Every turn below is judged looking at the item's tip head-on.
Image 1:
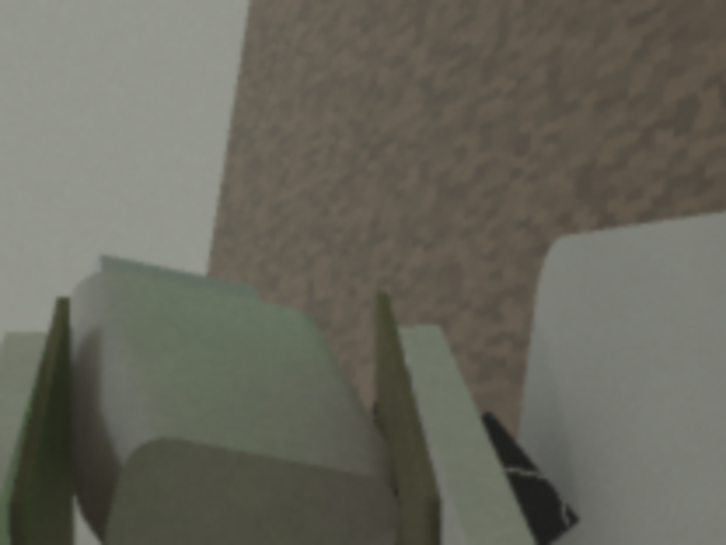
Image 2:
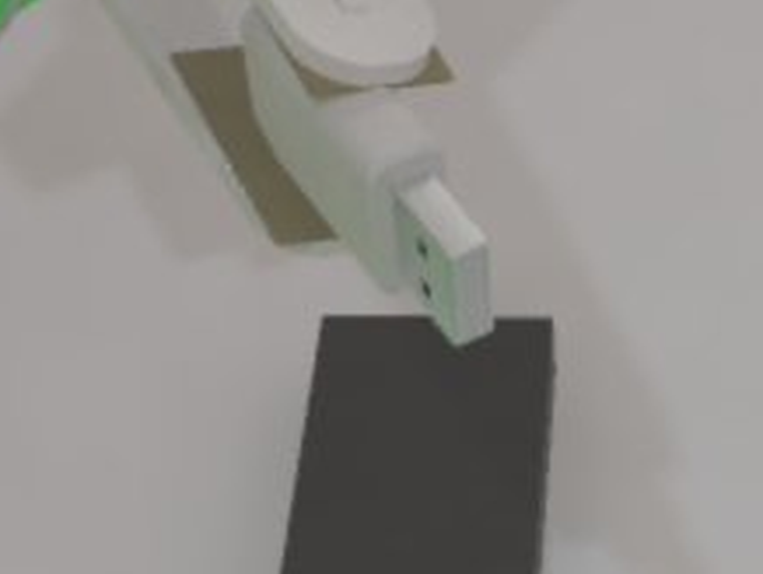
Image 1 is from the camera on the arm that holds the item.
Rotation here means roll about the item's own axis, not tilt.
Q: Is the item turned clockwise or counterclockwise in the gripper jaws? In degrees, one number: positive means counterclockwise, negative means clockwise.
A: 15
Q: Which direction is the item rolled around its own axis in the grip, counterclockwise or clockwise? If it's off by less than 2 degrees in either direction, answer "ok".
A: counterclockwise
